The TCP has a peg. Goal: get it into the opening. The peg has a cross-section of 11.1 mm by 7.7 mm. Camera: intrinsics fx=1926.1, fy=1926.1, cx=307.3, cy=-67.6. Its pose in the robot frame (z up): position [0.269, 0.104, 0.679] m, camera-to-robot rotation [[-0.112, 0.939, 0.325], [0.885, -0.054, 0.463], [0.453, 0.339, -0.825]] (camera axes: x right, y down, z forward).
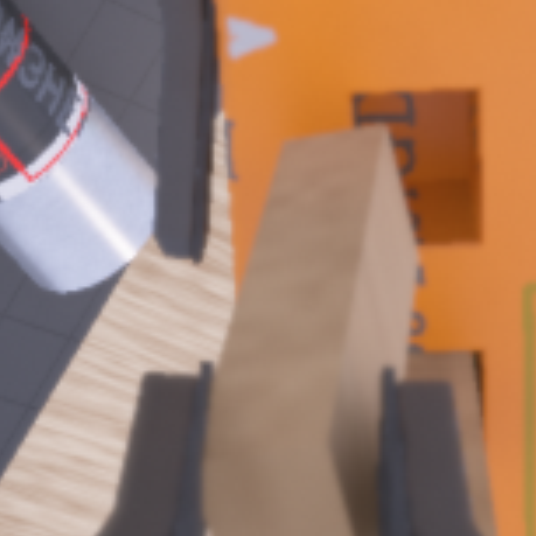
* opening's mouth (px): [416, 170]
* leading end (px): [351, 199]
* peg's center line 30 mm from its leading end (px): [304, 429]
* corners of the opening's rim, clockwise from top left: [350, 94], [478, 89], [480, 244], [357, 249]
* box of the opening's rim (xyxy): [350, 89, 480, 249]
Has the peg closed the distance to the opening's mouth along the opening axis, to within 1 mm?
yes
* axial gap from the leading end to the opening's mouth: 1 mm
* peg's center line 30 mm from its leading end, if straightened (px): [360, 431]
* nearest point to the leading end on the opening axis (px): [417, 174]
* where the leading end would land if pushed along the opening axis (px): [351, 195]
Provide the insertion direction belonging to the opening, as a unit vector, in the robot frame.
[0.00, 0.46, -0.89]
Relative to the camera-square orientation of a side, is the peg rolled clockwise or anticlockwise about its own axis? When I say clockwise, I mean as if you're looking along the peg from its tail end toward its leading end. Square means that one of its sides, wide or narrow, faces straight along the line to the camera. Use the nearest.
anticlockwise
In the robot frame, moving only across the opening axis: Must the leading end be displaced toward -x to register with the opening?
yes
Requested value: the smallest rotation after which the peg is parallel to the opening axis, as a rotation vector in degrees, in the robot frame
[-6, -1, 0]
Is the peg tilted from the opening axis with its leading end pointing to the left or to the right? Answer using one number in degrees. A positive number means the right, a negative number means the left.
6
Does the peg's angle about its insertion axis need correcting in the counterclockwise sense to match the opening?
No.
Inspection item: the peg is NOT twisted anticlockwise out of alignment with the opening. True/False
False
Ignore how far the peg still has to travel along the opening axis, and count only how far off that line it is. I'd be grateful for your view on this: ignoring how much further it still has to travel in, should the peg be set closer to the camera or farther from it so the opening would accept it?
closer
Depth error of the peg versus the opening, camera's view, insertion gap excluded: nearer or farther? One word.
farther
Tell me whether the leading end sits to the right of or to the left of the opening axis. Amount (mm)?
left, 5 mm
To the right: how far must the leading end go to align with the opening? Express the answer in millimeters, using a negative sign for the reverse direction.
5
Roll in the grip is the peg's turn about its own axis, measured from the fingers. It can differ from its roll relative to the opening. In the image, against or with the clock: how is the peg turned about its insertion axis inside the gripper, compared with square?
against the clock
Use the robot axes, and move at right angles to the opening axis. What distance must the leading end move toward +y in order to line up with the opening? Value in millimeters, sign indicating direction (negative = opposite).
4
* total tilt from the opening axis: 6 degrees
